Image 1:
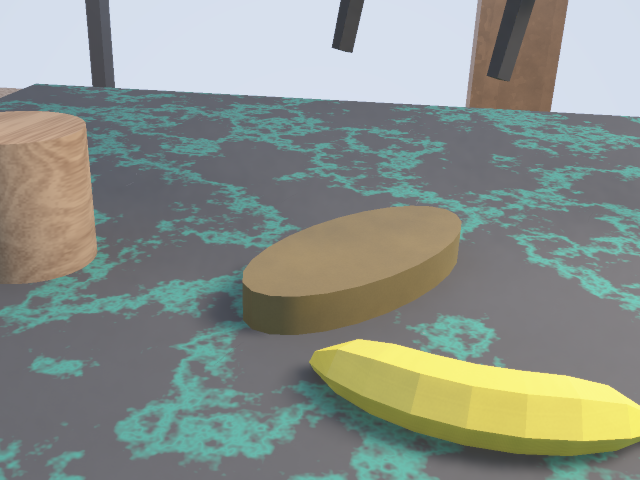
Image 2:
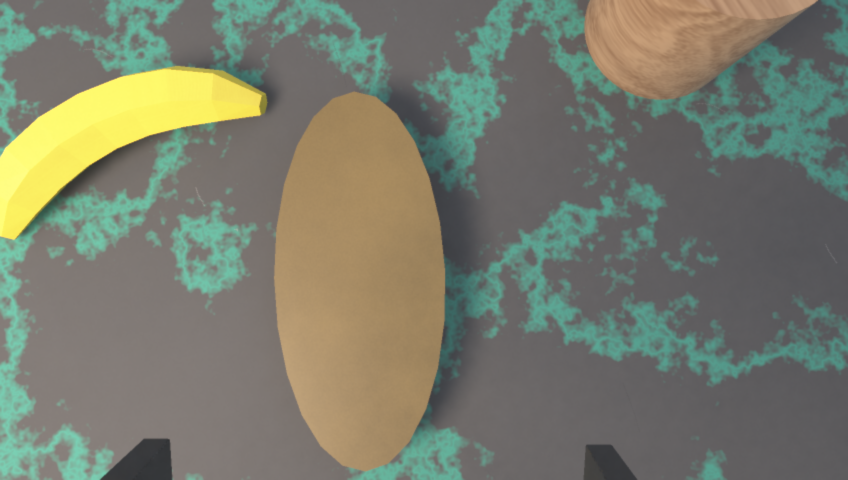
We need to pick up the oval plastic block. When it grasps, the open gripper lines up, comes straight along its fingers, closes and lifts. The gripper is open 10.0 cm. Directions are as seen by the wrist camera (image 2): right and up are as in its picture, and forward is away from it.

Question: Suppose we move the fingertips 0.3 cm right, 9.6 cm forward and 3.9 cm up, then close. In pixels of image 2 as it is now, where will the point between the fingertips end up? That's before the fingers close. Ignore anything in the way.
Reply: [405, 277]

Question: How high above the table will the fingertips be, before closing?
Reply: 1.6 cm

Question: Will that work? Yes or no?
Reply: No
